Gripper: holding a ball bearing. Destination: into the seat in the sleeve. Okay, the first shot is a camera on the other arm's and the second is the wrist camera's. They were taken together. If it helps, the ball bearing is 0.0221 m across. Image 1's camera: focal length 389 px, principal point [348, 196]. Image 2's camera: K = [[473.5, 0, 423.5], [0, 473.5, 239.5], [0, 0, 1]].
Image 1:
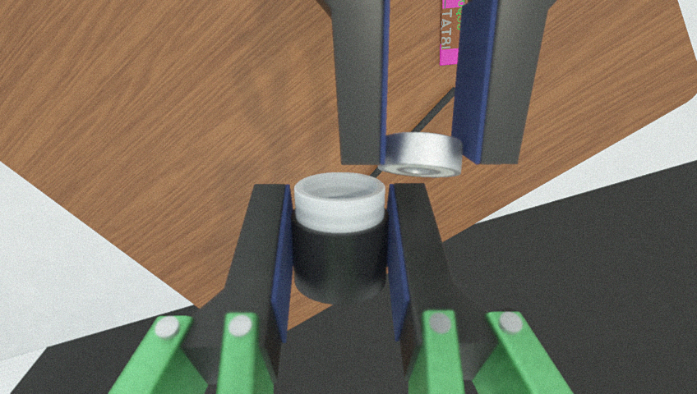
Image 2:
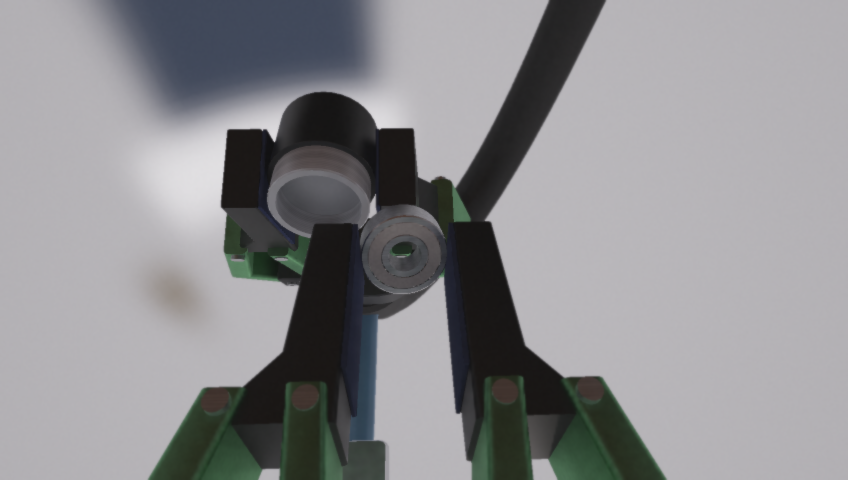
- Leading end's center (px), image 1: [418, 171]
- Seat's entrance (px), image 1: [339, 185]
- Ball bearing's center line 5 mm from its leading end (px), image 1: [420, 152]
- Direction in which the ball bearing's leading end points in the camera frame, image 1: [-0.09, 0.99, -0.08]
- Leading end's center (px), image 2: [401, 243]
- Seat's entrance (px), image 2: [319, 207]
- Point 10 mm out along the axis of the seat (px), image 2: [315, 236]
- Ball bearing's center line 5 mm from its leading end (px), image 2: [403, 251]
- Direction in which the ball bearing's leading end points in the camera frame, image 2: [-0.15, -0.41, 0.90]
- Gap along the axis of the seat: 6 mm
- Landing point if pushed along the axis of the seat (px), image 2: [401, 225]
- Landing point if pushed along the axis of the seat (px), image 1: [417, 193]
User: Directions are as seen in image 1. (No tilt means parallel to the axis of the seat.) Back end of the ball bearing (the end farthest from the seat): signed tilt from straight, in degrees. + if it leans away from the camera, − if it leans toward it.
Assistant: 26°
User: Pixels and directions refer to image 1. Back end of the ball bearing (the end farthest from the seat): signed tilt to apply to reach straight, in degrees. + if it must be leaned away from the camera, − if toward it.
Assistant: -26°
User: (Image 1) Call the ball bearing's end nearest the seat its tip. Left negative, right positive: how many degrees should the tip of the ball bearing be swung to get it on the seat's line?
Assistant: 3°
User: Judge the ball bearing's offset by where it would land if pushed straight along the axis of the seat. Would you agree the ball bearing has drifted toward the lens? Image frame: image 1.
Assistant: Yes
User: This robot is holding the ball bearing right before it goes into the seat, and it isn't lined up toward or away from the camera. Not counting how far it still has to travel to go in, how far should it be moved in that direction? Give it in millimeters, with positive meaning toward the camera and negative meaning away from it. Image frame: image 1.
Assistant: -5 mm
